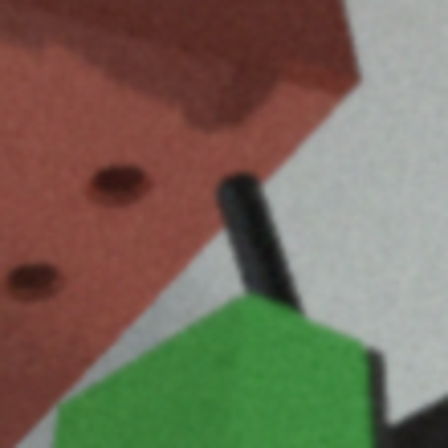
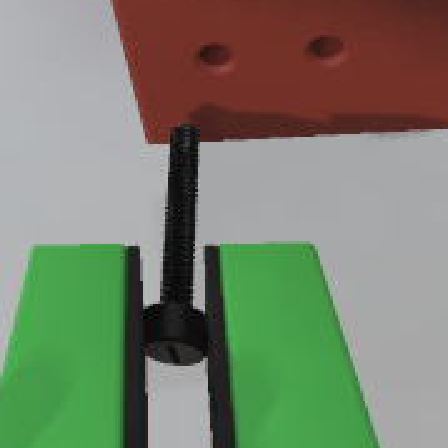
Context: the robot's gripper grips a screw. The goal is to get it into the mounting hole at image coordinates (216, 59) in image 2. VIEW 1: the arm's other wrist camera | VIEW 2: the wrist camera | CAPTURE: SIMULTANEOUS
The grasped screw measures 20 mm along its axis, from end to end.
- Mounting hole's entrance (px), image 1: (118, 186)
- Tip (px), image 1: (236, 186)
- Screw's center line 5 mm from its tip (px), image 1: (259, 256)
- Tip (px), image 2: (185, 131)
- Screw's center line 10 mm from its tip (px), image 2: (179, 234)
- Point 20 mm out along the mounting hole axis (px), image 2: (223, 256)
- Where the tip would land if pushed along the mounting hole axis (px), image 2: (185, 104)
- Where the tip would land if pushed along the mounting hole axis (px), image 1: (229, 141)
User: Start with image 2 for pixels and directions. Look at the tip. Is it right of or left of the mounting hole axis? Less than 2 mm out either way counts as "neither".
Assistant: Left
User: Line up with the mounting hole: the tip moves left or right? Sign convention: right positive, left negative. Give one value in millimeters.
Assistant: 3.2
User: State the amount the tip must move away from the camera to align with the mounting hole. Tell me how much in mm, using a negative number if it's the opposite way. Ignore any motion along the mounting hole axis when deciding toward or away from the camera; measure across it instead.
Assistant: -6.9
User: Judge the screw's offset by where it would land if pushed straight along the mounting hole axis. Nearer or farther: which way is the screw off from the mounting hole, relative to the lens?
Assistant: Farther
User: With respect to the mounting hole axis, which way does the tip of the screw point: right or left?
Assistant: Right
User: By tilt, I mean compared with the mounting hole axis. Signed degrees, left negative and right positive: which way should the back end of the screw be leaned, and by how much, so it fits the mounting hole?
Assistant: +3°
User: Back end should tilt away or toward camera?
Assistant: toward
